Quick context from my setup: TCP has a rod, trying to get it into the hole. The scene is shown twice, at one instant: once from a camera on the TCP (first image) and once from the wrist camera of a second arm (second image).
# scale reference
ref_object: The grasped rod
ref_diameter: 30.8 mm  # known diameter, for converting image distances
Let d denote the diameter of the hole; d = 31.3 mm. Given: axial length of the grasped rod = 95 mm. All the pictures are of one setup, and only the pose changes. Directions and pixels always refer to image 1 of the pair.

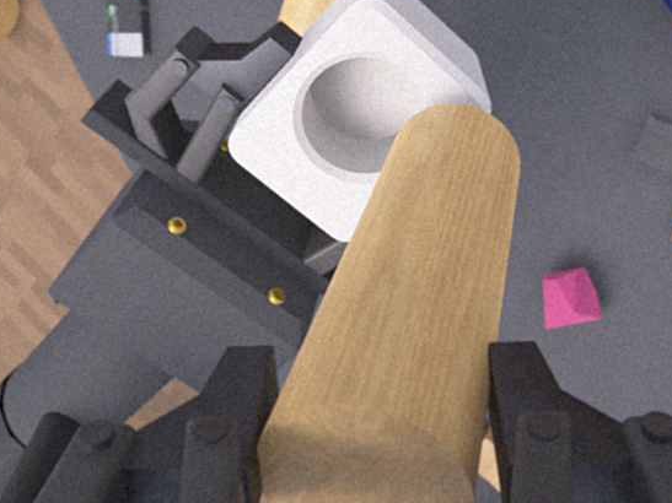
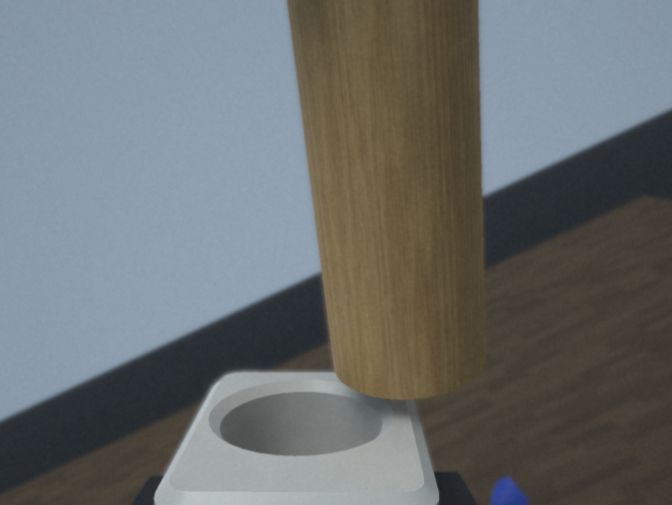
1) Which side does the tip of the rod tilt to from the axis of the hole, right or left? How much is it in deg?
11° right
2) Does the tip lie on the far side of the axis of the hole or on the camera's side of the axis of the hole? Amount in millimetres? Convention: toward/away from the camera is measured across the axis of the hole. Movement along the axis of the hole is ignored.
8 mm to the far side
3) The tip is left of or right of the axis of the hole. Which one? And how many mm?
22 mm right
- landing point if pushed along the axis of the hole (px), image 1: (453, 148)

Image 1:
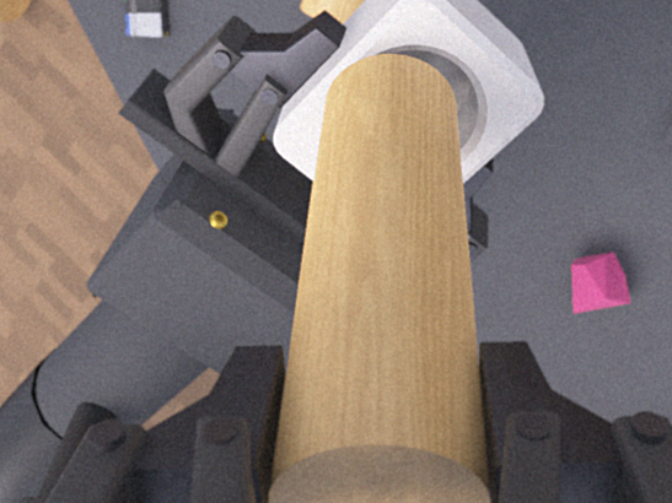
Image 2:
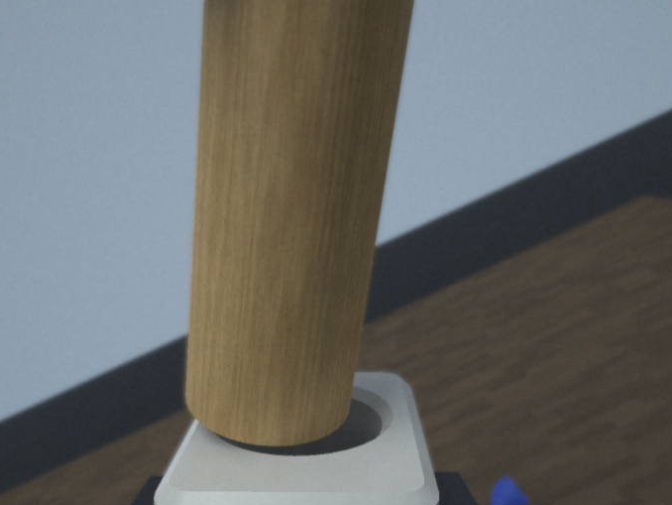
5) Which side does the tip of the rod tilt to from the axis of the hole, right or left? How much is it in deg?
1° right
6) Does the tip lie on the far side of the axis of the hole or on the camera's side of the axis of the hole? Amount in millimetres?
3 mm to the camera's side
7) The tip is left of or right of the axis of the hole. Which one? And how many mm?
6 mm left
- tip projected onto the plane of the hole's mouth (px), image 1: (390, 103)
